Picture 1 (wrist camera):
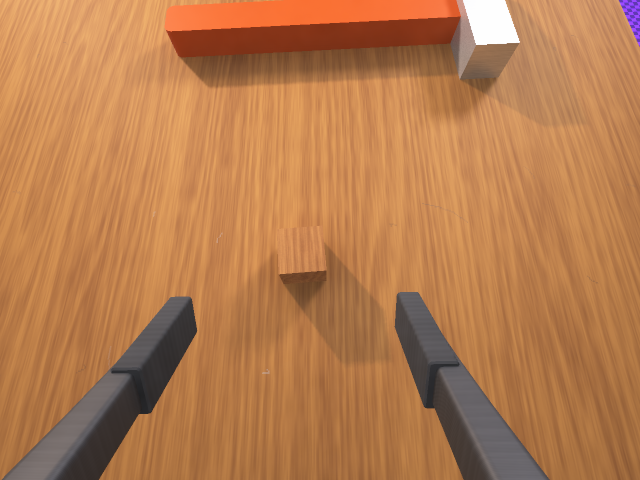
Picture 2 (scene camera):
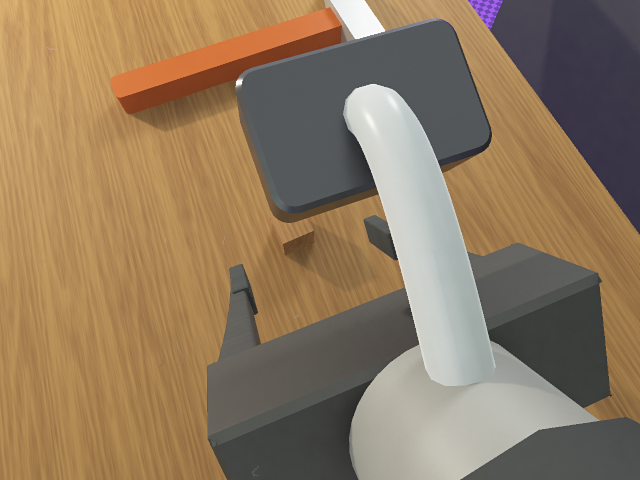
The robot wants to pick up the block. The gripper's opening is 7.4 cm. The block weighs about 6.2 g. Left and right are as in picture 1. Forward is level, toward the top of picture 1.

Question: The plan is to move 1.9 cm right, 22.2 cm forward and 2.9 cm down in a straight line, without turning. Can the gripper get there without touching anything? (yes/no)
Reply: no
